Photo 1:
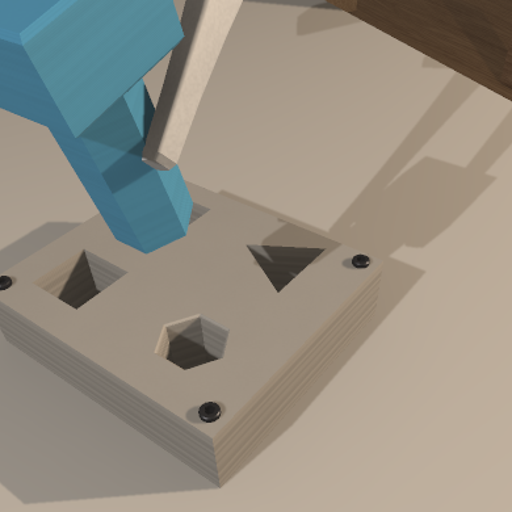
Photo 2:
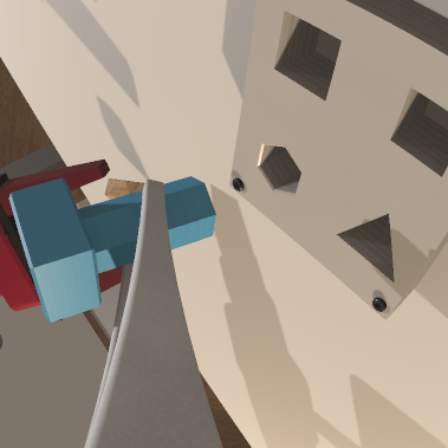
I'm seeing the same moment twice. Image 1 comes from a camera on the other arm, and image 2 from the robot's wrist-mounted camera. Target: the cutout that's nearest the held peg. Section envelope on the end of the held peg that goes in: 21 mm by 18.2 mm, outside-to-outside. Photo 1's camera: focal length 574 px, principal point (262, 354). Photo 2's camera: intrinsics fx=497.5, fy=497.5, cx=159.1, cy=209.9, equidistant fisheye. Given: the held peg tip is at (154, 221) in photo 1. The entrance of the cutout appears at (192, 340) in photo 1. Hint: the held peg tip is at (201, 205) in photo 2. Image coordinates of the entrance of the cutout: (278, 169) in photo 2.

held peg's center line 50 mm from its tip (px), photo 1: (53, 20)
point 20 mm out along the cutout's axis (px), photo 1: (183, 288)
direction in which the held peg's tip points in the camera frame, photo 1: [0.19, 0.50, 0.85]
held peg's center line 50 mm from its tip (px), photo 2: (53, 251)
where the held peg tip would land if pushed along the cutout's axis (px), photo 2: (280, 157)
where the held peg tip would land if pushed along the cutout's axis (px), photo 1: (176, 333)

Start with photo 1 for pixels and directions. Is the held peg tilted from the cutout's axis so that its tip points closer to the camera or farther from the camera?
farther

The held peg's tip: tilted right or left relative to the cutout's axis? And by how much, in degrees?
right, 12 degrees

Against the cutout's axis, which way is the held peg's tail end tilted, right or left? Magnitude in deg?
left, 12 degrees

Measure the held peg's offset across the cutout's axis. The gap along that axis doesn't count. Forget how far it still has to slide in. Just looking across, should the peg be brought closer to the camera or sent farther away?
closer

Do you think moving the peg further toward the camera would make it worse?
No

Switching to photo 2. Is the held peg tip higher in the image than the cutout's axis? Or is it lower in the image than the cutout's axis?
higher
